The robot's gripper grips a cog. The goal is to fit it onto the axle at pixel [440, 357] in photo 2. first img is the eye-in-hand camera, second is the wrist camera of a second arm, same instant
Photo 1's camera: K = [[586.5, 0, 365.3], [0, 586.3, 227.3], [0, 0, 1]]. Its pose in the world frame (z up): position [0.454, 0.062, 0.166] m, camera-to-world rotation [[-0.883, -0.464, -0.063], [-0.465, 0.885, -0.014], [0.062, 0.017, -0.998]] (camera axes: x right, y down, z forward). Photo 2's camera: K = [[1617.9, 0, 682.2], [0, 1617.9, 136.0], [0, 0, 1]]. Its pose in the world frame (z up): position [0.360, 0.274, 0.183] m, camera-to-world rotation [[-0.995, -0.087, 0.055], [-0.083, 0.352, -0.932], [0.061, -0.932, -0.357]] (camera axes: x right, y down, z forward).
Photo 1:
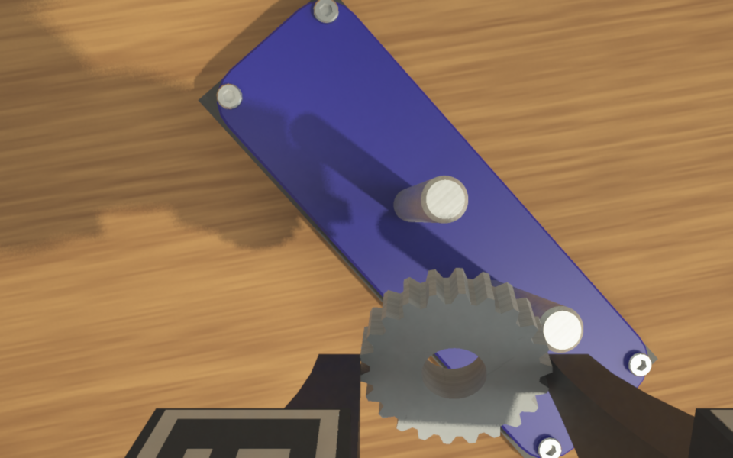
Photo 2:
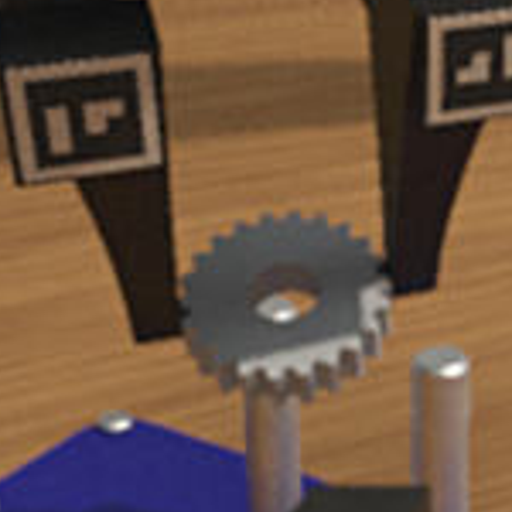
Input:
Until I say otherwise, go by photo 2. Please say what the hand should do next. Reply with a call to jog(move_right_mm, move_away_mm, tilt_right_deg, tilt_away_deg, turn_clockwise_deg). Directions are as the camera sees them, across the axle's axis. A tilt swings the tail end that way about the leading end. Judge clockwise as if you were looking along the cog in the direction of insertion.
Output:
jog(22.0, 5.1, 2, 27, 0)
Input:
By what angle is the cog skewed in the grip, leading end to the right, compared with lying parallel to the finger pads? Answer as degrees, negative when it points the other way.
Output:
5
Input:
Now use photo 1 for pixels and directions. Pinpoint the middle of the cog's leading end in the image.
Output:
[451, 344]
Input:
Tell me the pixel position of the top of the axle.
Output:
[562, 330]
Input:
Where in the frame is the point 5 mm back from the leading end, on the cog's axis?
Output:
[453, 364]
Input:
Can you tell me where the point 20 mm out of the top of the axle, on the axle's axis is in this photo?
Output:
[615, 355]
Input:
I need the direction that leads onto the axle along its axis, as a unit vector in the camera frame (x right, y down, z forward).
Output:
[-0.06, -0.02, 1.00]
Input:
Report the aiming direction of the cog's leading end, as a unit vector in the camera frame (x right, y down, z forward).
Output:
[0.08, -0.45, 0.89]
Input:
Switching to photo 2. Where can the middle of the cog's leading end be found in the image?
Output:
[288, 320]
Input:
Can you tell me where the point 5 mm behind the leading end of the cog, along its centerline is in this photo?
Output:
[285, 299]
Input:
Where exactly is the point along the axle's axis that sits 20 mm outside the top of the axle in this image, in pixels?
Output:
[441, 237]
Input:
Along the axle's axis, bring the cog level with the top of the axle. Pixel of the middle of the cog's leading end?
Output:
[290, 379]
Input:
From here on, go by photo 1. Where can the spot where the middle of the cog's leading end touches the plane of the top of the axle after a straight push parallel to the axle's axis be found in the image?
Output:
[440, 333]
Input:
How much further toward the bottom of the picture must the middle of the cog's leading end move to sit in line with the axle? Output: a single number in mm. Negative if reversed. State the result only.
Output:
-0.3
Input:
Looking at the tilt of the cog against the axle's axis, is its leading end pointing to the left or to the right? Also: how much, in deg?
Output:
right, 8 degrees
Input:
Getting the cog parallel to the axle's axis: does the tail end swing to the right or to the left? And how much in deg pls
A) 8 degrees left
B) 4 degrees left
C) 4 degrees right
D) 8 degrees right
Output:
D
